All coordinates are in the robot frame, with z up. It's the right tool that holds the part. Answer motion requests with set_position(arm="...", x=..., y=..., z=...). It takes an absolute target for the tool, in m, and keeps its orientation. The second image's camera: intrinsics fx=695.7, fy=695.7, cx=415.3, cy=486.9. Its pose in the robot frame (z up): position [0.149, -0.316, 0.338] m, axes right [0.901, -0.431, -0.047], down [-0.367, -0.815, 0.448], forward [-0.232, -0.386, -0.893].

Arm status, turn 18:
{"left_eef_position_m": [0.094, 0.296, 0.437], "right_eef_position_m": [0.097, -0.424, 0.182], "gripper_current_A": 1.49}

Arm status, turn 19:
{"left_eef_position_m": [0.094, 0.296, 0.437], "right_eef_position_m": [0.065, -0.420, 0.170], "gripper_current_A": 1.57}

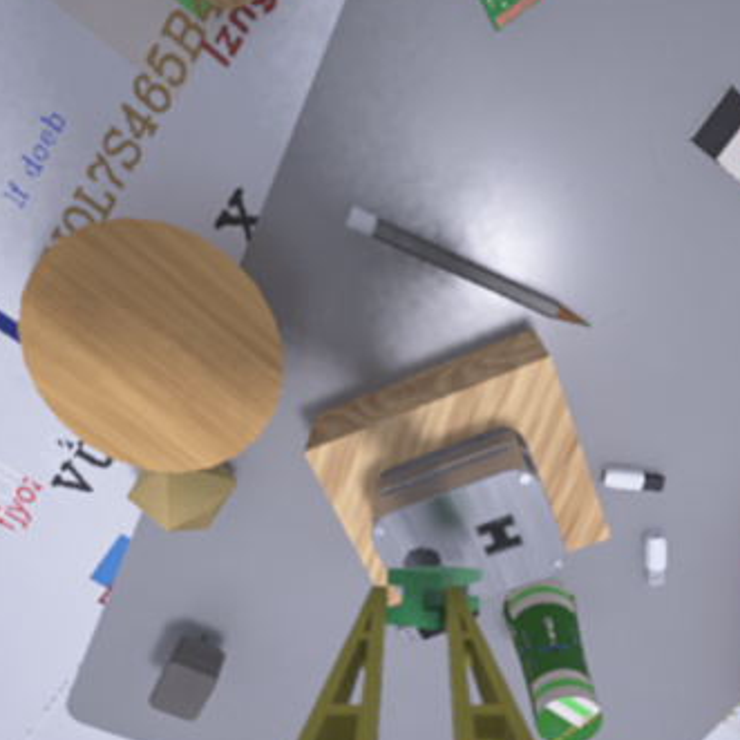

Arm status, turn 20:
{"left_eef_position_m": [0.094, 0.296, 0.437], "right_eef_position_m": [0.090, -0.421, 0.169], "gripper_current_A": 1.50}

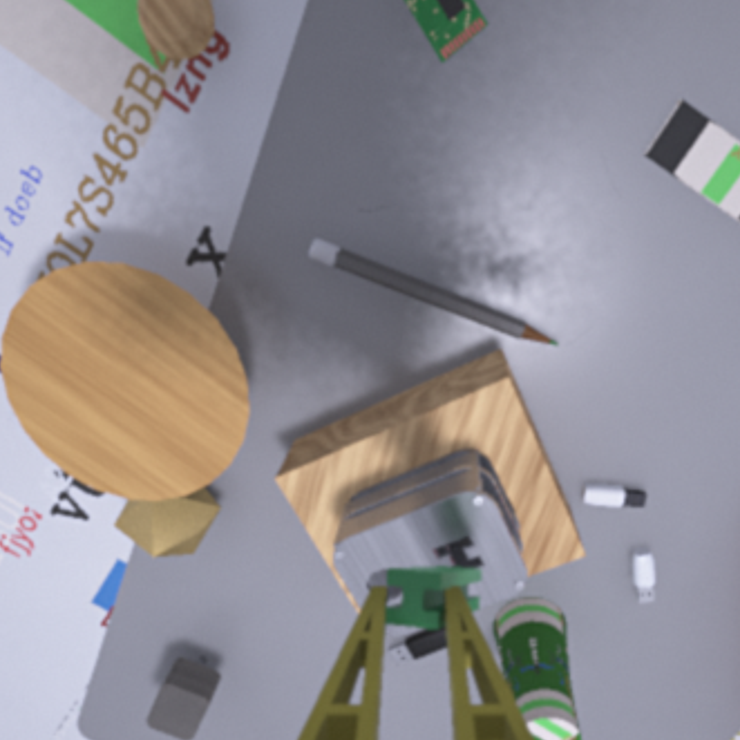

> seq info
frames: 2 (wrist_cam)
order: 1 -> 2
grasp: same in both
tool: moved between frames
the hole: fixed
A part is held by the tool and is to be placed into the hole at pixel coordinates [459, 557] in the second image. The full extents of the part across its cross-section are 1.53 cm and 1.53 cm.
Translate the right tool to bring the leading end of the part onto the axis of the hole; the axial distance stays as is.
set_position(arm="right", x=0.089, y=-0.421, z=0.169)
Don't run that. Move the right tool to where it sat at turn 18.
set_position(arm="right", x=0.097, y=-0.424, z=0.182)
